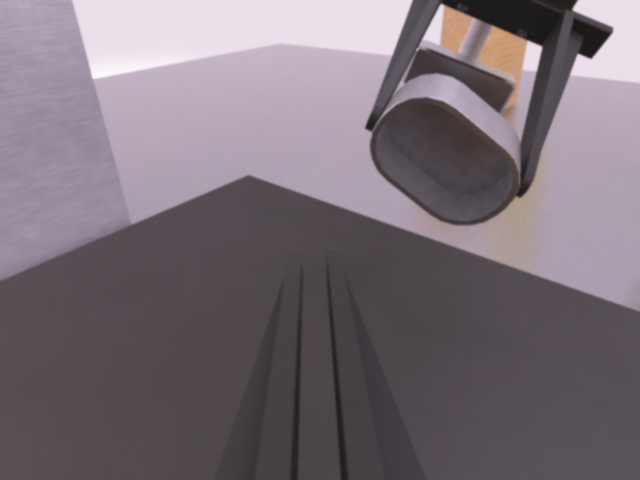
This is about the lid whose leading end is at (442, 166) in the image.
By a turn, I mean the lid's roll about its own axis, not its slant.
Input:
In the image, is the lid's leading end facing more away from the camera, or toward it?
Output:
Toward
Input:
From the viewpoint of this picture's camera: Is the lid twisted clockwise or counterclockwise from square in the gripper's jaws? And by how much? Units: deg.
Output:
Clockwise, 16.0°
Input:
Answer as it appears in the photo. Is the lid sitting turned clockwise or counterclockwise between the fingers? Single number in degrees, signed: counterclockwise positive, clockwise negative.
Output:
-16.0
